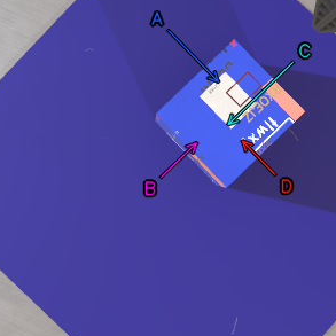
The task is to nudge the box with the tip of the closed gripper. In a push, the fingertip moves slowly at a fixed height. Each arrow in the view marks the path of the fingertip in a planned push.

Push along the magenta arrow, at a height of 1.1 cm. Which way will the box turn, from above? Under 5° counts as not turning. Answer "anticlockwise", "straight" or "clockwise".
straight
